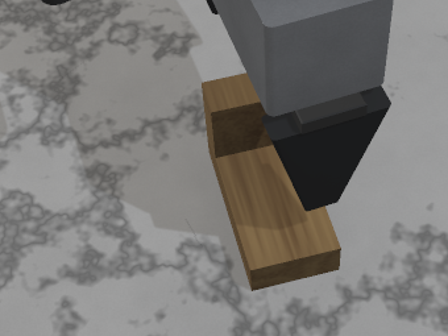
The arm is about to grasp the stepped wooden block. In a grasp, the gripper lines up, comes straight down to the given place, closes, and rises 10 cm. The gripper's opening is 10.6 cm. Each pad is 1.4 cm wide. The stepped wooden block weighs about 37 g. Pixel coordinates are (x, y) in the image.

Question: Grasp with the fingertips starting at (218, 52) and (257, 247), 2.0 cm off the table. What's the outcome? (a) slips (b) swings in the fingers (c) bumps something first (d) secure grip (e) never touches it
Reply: d
